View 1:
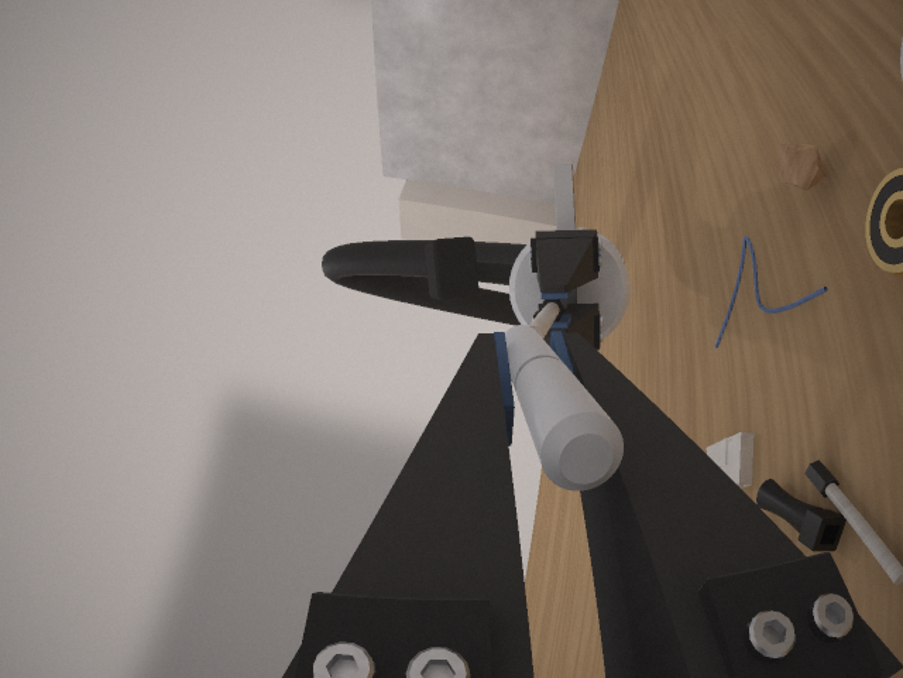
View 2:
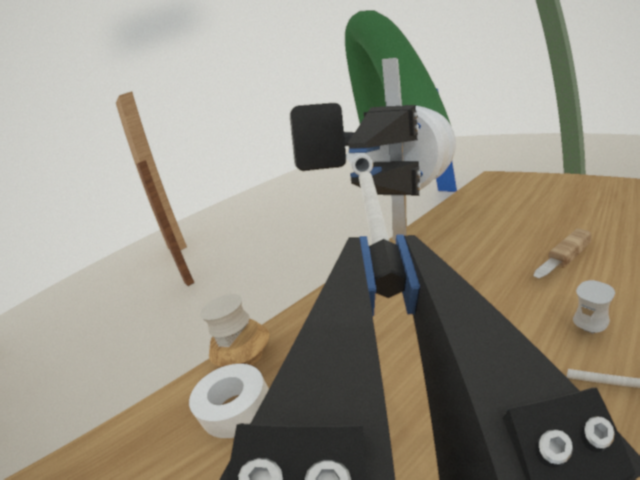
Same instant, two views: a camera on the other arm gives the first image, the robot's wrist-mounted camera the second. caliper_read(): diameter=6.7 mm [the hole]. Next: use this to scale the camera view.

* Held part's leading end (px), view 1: (532, 336)
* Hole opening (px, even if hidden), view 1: (520, 345)
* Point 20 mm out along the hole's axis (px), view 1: (512, 331)
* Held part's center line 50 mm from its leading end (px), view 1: (550, 311)
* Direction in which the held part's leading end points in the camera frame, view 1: [-0.29, 0.18, -0.94]
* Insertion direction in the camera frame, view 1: [-0.02, 0.18, -0.98]
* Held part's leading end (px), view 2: (365, 177)
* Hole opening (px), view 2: (362, 164)
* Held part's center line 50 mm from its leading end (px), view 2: (380, 242)
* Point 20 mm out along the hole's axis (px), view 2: (366, 169)
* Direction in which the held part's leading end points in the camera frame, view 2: [0.02, -0.54, 0.84]
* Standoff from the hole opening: 11.8 mm
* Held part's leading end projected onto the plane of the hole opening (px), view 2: (363, 174)
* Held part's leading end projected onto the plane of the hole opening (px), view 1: (539, 345)
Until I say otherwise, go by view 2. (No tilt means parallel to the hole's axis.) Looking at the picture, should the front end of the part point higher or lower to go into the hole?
lower
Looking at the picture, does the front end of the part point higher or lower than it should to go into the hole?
higher
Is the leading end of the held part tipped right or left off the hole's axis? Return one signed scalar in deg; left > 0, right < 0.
1
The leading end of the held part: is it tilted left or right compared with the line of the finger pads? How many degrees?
0 deg
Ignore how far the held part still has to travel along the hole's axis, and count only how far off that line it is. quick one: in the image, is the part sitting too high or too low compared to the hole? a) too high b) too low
b
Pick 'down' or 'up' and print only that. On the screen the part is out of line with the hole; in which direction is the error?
down
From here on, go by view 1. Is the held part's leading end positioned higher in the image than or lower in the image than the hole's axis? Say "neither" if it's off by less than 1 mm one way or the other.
neither
